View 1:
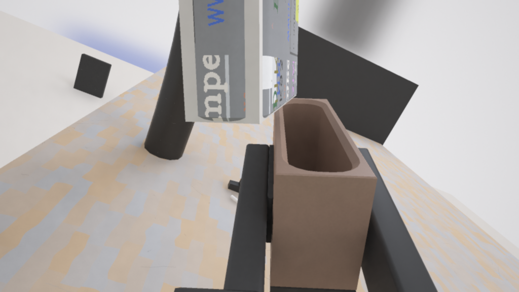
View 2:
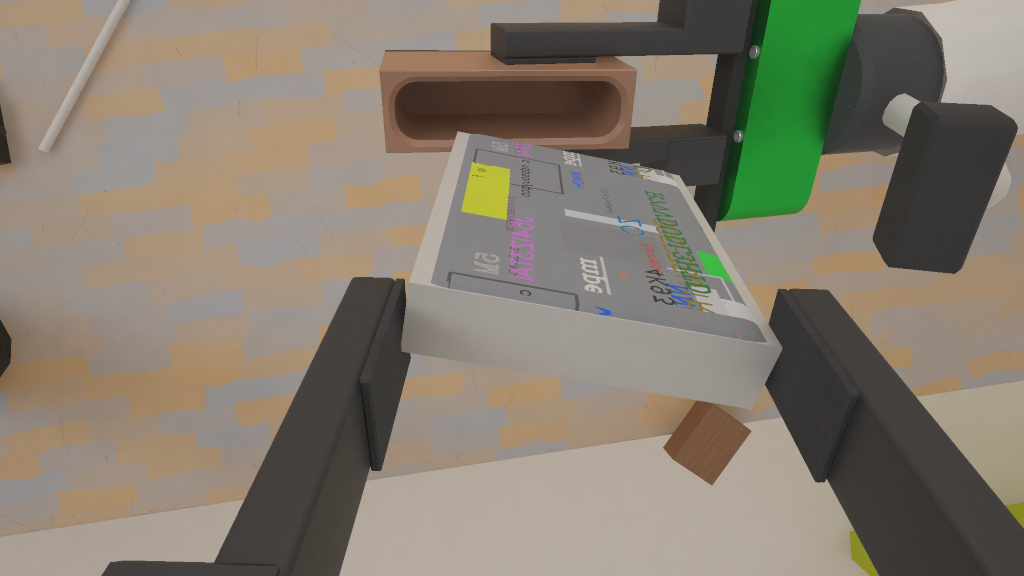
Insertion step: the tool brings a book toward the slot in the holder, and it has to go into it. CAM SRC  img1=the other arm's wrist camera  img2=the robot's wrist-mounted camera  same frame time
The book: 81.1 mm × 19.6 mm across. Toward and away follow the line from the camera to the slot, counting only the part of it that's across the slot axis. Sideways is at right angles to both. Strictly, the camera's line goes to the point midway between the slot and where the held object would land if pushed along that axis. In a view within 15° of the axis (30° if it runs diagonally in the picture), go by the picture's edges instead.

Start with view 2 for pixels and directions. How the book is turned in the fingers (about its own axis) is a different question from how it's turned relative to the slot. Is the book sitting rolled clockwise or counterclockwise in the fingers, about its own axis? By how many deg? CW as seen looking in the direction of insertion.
10° clockwise
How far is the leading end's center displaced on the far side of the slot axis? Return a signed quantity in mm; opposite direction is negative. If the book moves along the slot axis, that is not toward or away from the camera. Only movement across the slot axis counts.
27.2
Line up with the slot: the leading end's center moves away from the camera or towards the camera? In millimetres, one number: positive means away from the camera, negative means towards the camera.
-27.2
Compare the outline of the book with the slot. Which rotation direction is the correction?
Counterclockwise
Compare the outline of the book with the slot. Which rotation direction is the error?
Clockwise
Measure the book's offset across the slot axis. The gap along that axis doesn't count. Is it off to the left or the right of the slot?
right
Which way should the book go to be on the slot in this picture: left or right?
left
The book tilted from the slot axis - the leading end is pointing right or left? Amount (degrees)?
8° right
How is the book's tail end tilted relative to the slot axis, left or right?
left
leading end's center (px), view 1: x=258, y=104
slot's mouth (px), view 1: x=309, y=124
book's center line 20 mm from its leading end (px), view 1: x=258, y=43
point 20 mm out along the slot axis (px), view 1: x=313, y=75
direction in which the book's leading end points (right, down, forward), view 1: [0.00, 0.97, 0.23]
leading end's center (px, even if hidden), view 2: x=565, y=177
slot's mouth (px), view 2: x=511, y=111
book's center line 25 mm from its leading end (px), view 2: x=570, y=204
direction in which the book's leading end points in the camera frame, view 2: [0.01, -0.51, 0.86]
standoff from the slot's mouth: 12.8 mm
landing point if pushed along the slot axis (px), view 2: x=558, y=166
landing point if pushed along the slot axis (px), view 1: x=258, y=138
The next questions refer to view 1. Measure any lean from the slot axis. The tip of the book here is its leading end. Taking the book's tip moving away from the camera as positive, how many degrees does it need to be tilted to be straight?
9°
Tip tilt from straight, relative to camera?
9° toward the camera.
